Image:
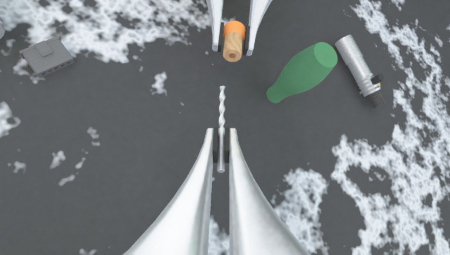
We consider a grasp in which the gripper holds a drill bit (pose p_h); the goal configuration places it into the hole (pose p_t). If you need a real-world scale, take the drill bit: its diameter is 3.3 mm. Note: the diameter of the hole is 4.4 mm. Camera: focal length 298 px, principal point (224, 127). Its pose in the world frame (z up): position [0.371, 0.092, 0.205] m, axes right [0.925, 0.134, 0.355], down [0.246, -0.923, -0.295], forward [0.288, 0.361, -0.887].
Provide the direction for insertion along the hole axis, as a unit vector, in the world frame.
[0.00, 0.99, -0.17]

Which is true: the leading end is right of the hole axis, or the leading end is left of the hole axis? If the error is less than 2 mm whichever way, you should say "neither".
left

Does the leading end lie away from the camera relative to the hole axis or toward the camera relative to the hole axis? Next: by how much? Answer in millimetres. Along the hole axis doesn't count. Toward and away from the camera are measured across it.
0 mm
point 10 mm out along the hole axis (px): (231, 68)
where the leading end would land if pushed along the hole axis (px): (225, 55)
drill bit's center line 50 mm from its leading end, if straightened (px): (214, 170)
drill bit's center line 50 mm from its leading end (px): (221, 165)
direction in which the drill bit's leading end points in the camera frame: [0.01, -0.79, 0.61]
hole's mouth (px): (232, 55)
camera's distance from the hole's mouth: 18.2 cm

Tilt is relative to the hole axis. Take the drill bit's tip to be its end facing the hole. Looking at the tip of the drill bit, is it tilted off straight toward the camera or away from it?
Away

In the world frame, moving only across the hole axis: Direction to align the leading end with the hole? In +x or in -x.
+x

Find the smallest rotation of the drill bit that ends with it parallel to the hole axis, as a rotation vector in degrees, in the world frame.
[8, 0, -1]
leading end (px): (222, 86)

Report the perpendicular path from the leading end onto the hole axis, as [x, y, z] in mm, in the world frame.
[3.6, 0.3, 1.6]
